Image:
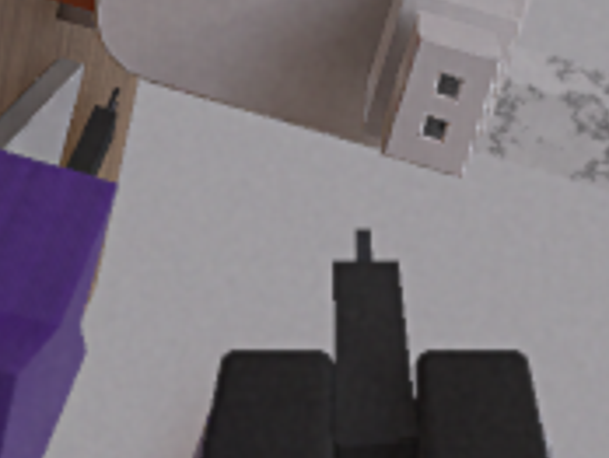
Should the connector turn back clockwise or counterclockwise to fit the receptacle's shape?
clockwise

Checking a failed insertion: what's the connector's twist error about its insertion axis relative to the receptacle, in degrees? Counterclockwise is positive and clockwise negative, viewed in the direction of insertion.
16.7°

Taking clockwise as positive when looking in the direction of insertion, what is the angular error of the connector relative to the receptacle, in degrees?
-16.7°

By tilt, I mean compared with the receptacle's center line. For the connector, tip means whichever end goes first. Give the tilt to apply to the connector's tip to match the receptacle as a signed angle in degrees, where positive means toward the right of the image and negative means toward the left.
+4.1°

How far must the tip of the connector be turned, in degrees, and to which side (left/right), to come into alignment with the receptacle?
4.1 degrees, right

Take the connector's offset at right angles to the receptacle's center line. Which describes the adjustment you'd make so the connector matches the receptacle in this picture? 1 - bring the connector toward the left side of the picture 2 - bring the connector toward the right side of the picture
2

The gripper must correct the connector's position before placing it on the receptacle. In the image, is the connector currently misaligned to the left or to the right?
To the left

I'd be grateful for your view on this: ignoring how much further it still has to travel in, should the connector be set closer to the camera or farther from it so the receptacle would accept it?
closer

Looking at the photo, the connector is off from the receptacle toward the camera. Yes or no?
No

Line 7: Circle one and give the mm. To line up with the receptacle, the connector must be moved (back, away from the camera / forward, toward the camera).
Forward, toward the camera, 11.9 mm

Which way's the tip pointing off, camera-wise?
Toward the camera.

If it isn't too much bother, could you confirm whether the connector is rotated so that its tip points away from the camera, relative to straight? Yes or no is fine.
No

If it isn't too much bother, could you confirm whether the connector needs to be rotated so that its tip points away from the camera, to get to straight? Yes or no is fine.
Yes
